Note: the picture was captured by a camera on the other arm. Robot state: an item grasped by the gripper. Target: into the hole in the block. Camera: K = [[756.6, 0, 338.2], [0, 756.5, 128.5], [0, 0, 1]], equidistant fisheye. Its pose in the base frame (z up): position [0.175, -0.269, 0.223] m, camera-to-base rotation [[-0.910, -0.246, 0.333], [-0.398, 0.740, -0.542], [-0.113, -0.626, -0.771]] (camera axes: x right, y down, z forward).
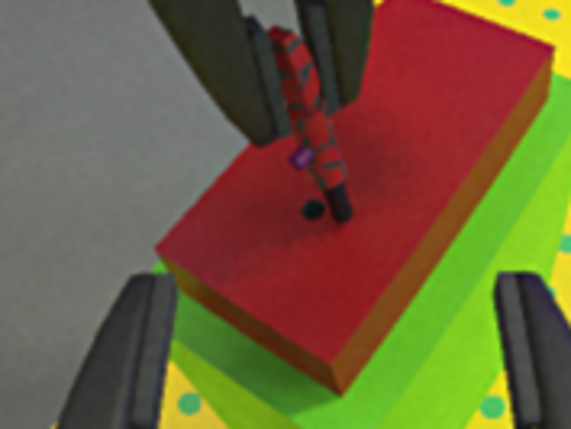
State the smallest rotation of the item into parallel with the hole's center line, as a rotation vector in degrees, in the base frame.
[-2, -8, 0]
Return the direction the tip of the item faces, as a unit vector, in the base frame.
[-0.13, 0.04, -0.99]
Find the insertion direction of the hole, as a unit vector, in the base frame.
[0.00, 0.00, -1.00]
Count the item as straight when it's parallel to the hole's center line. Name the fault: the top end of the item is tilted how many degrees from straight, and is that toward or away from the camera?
6 degrees away from the camera
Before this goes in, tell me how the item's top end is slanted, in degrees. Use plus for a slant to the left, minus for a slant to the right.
+5°
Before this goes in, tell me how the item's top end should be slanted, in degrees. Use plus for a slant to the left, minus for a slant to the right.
-5°
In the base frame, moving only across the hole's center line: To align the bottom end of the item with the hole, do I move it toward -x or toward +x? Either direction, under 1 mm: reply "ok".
+x
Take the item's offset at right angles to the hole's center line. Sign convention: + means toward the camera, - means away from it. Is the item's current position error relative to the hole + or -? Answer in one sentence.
The error is +.
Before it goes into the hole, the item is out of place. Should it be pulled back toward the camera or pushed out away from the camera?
Pushed out
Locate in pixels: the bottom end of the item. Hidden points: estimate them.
(342, 214)
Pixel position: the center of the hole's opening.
(313, 209)
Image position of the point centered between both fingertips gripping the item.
(303, 116)
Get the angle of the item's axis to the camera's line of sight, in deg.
39
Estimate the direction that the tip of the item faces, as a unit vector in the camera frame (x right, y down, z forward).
[0.22, 0.68, 0.70]
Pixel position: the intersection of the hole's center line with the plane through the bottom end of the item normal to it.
(311, 204)
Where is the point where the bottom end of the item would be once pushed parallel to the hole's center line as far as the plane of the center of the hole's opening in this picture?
(343, 219)
